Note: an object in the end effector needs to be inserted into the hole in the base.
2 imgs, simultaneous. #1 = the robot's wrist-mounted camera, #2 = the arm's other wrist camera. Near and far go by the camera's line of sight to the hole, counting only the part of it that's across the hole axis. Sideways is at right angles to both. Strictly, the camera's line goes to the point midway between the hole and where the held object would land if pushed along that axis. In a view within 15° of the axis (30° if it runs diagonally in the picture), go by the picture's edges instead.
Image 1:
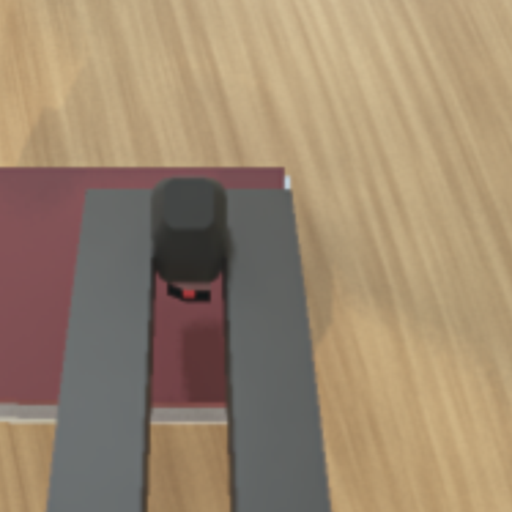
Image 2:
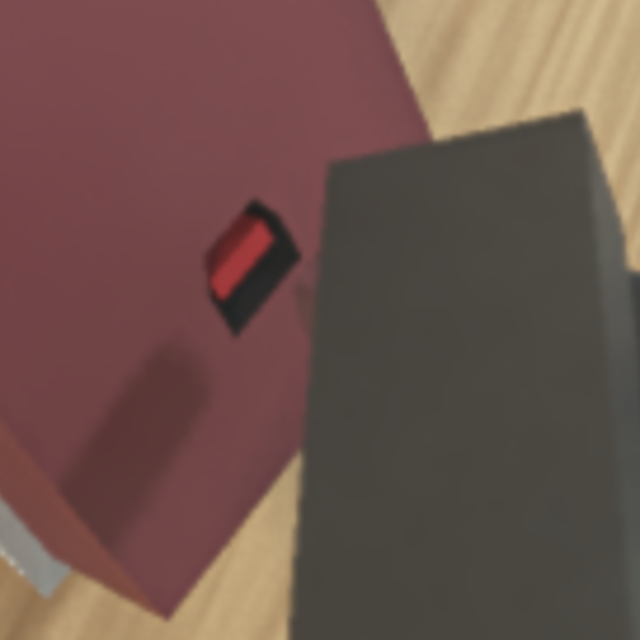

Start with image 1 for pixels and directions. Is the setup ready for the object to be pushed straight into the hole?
Yes. It's lined up and straight, so guide it straight in.
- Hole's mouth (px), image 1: [188, 278]
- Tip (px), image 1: [188, 267]
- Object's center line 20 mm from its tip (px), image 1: [188, 237]
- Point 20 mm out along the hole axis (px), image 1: [188, 251]
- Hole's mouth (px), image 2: [249, 262]
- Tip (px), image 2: [332, 286]
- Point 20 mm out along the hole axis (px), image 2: [475, 335]
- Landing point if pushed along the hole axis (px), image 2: [252, 260]
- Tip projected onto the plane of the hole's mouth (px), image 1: [188, 276]
